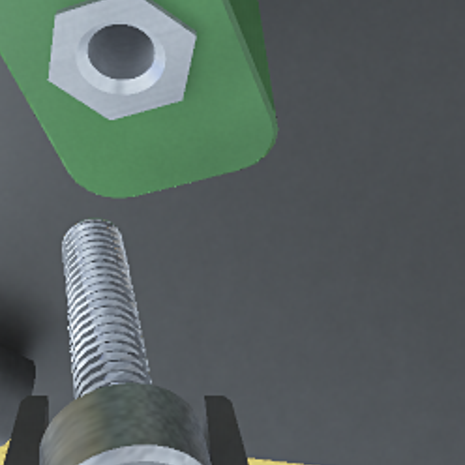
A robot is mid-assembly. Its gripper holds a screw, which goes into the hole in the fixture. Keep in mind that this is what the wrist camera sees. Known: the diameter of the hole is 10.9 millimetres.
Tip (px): [92, 243]
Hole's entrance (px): [120, 58]
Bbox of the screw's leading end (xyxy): [62, 217, 122, 268]
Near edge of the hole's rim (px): [124, 30]
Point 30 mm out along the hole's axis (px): [103, 199]
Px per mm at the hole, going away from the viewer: 5.2
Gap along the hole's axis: 13.1 mm
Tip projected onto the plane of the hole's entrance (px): [100, 183]
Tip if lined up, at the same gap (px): [114, 112]
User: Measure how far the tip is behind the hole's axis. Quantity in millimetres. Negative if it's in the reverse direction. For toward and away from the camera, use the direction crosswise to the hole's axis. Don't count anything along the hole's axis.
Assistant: +27.0
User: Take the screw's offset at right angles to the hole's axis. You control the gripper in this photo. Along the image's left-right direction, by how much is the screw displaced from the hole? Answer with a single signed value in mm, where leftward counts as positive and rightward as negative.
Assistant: +0.8 mm
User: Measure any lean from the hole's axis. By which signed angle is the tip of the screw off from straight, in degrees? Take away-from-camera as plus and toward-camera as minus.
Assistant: +13°
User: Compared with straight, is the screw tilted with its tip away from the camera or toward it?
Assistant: It's tilted with its tip away from the camera.
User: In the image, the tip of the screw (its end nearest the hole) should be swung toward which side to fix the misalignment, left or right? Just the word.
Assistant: right
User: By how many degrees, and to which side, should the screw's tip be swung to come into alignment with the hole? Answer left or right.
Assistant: 10 degrees, right
